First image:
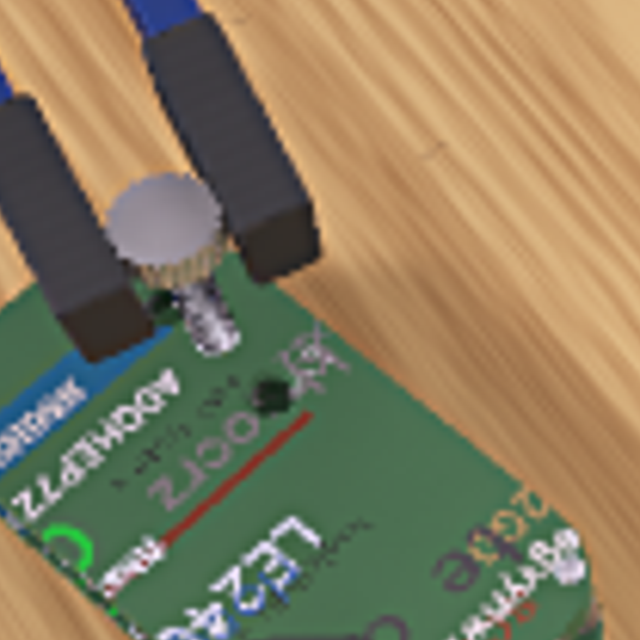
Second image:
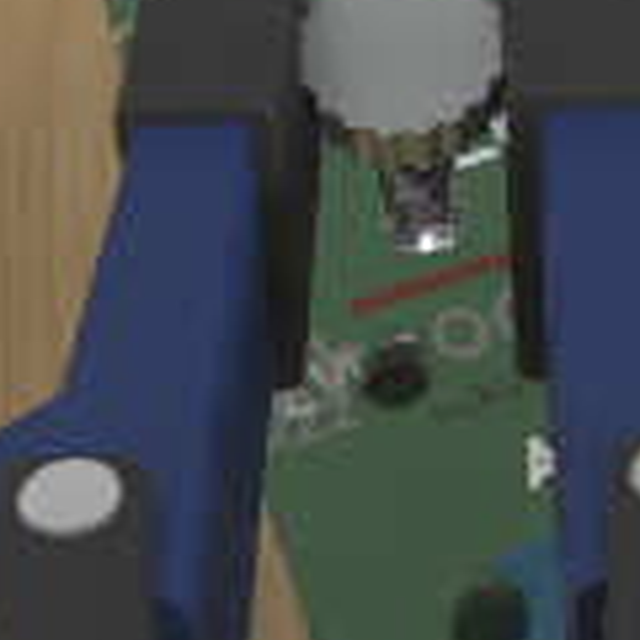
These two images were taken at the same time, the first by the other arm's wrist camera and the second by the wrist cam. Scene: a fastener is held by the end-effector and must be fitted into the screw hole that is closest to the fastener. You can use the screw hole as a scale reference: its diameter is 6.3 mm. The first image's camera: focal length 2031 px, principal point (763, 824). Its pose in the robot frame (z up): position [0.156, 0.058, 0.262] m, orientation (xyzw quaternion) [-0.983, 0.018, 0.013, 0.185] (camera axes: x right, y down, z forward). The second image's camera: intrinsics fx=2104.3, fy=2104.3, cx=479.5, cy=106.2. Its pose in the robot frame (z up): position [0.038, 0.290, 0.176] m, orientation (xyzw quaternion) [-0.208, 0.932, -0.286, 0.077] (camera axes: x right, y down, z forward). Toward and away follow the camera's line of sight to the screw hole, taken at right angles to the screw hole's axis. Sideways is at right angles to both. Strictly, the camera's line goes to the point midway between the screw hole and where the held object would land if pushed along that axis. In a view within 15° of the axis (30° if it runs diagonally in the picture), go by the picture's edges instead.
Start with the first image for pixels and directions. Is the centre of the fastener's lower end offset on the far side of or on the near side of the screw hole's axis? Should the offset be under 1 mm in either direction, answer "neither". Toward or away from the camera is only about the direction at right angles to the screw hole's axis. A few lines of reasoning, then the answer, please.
The first image: bottom at (216, 337), screw hole at (269, 393)
The second image: bottom at (423, 222), screw hole at (393, 369)
Let g be the gap along the axis, d the offset away from the first image's camera, and s the offset to the right in the first image
s ≈ -3.3 mm
In the first image it looks 9.2 mm out along the axis: 0.59 g + 0.81 d + 0.01 s = 9.2
In the second image it looks 10.8 mm out along the axis: 0.46 g - 0.88 d + 0.13 s = 10.8
Solving: g = 19.3 mm, d = -2.7 mm
Final answer: near side
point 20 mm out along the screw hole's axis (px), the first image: (230, 308)
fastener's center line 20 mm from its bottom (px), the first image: (171, 238)
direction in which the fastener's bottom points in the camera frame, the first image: [0.02, 0.39, 0.92]
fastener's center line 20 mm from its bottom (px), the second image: (404, 76)
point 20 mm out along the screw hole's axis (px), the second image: (378, 247)
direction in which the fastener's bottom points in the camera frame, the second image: [0.04, 0.55, 0.83]
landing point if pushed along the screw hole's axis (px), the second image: (434, 340)
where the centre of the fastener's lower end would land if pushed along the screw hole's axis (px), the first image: (255, 417)
